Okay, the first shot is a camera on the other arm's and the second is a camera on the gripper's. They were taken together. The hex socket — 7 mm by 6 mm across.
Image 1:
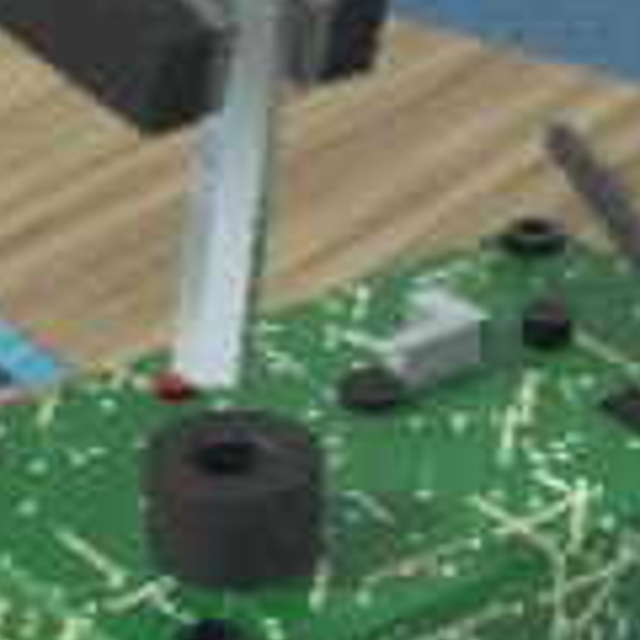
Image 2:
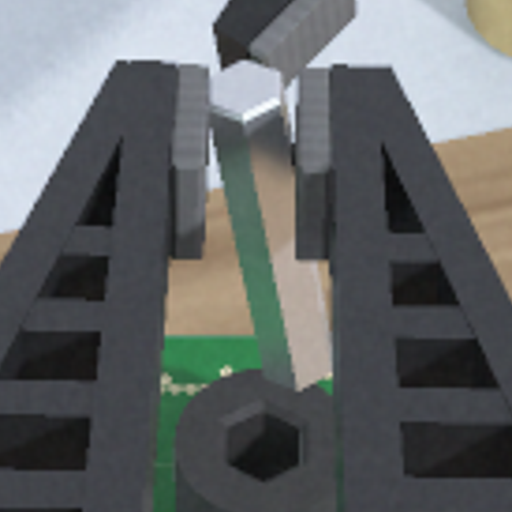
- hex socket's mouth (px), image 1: [231, 453]
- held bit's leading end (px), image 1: [210, 376]
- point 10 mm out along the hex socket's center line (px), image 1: [226, 342]
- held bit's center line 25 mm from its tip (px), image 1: [245, 63]
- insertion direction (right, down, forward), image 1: [-0.02, 0.81, 0.59]
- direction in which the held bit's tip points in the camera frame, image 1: [-0.15, 0.84, 0.52]
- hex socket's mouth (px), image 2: [263, 441]
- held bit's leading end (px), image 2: [298, 362]
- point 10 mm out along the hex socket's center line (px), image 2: [265, 366]
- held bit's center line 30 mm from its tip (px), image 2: [245, 102]
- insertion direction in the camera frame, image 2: [-0.02, 0.72, 0.70]
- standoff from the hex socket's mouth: 8.5 mm
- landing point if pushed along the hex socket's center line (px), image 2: [296, 426]
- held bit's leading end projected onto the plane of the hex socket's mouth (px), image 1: [215, 471]
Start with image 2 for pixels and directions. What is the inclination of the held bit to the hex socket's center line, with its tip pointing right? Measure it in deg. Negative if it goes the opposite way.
+9
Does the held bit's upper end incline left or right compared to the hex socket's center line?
left
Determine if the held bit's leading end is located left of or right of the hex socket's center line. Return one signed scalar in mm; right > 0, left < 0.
+2.7
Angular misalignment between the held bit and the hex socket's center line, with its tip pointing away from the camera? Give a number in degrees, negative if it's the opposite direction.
-1
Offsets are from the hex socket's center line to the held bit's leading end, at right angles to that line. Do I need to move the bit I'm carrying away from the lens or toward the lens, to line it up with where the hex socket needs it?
I need to move it toward the lens.
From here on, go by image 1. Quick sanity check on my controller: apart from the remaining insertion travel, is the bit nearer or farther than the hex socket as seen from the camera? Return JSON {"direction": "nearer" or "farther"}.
{"direction": "nearer"}
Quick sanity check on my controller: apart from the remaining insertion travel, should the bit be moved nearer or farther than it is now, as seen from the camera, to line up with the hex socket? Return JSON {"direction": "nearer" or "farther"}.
{"direction": "farther"}
